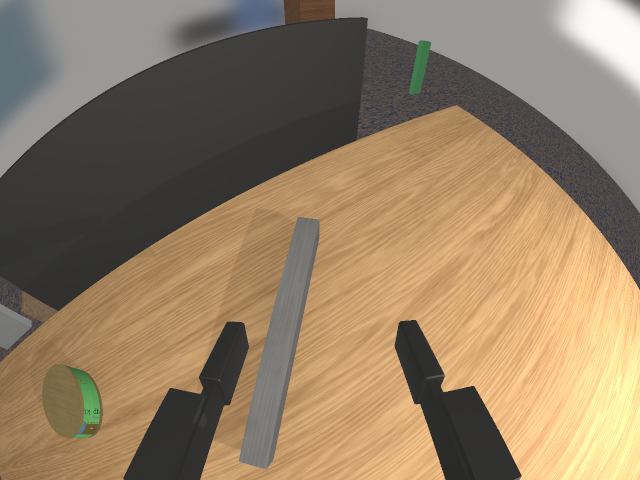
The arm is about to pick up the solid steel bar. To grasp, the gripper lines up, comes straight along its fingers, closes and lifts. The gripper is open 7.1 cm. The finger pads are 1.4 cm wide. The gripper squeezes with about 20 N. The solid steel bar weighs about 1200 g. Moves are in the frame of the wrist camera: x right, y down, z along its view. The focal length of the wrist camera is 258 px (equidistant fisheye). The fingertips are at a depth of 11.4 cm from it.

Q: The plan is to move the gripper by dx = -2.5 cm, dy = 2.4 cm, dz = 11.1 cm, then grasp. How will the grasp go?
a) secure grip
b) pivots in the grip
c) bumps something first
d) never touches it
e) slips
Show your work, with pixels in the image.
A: Open fingertips: (254, 315) and (332, 316)
Their height above the table: 1.1 cm
Way in: clear.
The fingers overlap it by 4.0 cm from their tips.
Width at the pads: 2.7 cm
Once gripped, the pads press on it head-on.
Weight: about 1200 g
Center of mass: (283, 335)
The pads can hold that.
Answer: a

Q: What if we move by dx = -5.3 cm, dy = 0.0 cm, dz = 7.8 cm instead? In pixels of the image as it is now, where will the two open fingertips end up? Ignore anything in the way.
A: (211, 296) and (298, 299)

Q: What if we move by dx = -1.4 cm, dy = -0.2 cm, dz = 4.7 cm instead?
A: (245, 305) and (354, 306)

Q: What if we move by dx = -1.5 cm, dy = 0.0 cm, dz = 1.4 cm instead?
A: (226, 324) and (360, 326)

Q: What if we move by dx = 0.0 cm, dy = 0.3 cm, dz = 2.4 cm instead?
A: (258, 325) and (384, 324)
